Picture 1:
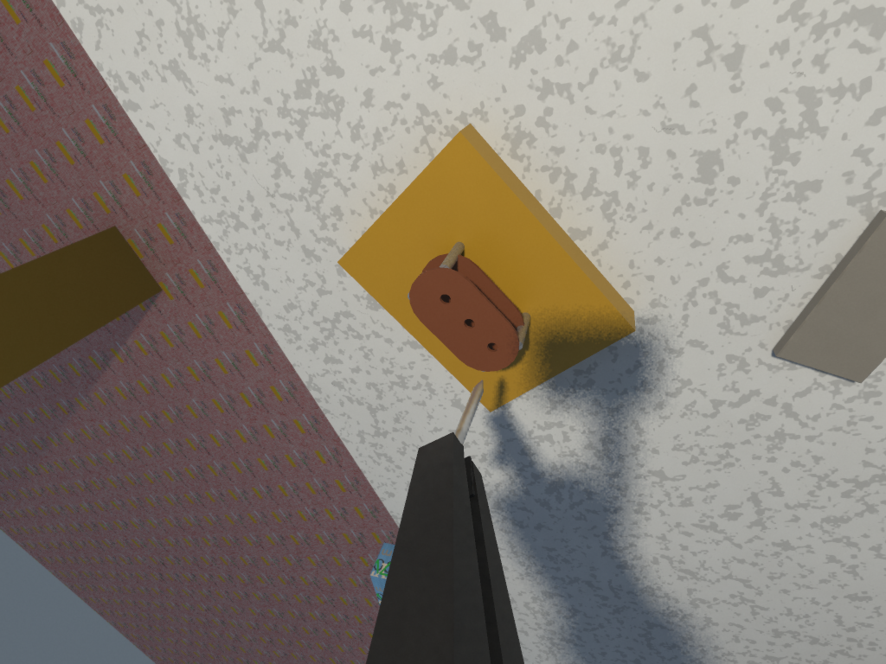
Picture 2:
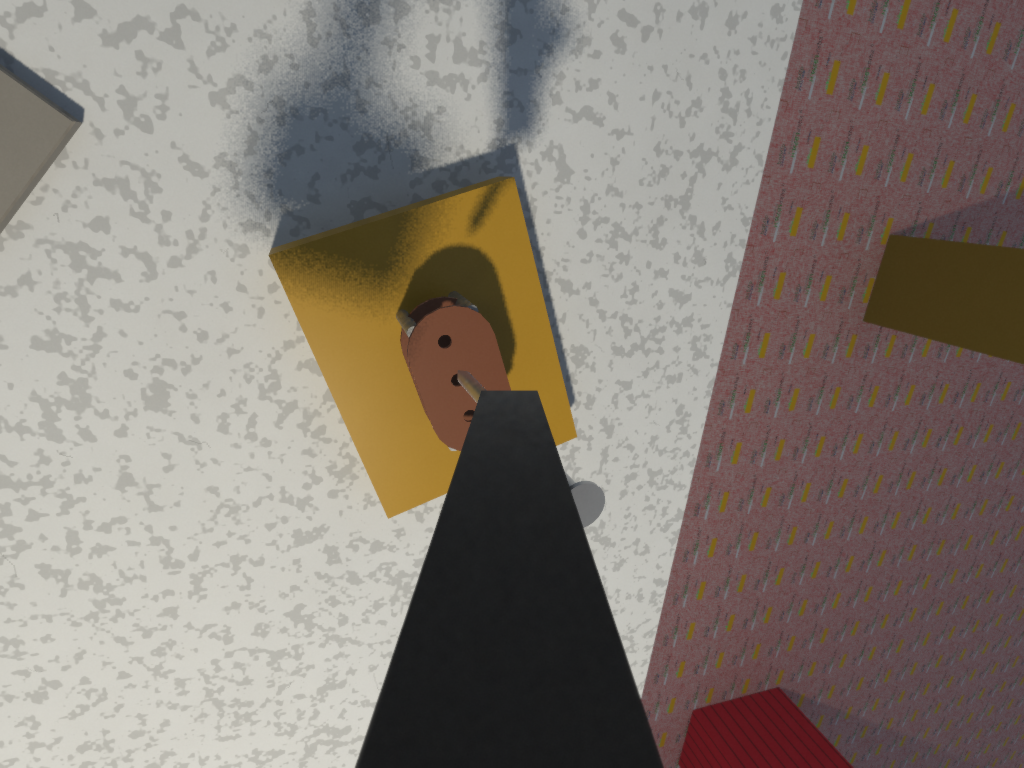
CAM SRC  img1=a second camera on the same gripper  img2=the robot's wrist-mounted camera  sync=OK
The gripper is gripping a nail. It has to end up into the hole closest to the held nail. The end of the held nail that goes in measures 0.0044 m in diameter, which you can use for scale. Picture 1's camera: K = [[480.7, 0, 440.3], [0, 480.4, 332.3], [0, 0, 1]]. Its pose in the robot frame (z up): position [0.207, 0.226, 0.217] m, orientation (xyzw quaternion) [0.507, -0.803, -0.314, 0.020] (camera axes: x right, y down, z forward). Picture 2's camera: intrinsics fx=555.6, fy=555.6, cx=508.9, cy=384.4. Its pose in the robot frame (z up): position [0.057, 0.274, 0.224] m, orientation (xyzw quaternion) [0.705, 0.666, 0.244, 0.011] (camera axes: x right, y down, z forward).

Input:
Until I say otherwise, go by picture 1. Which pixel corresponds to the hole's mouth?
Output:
[492, 347]
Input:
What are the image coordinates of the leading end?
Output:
[482, 380]
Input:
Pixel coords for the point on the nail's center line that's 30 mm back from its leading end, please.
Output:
[461, 431]
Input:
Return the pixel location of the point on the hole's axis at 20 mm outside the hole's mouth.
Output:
[483, 373]
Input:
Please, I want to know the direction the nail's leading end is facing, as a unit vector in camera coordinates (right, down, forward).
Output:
[0.32, -0.54, 0.78]
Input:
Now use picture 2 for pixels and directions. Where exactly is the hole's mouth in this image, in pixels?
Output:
[444, 341]
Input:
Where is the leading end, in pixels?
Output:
[458, 371]
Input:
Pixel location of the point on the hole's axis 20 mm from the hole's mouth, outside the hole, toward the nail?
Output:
[459, 358]
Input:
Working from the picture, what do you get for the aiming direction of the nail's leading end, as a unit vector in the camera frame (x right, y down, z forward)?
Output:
[-0.36, -0.33, 0.87]
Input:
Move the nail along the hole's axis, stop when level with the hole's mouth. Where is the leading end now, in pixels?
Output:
[438, 346]
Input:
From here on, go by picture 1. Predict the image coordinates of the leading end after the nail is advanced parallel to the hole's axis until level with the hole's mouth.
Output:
[495, 343]
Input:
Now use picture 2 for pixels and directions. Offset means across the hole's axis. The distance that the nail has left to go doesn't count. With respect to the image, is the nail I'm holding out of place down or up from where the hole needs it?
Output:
down
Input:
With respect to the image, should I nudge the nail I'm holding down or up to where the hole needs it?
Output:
up
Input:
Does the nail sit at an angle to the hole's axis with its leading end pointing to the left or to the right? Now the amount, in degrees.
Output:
left, 2°
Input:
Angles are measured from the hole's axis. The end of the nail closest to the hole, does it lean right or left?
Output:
It leans left.
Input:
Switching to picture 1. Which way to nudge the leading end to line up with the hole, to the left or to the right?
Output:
left
